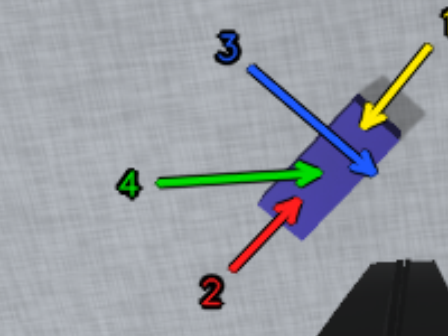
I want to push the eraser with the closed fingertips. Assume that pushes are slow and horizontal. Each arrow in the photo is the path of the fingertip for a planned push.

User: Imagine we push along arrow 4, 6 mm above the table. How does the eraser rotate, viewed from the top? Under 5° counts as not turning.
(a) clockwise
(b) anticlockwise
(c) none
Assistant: b
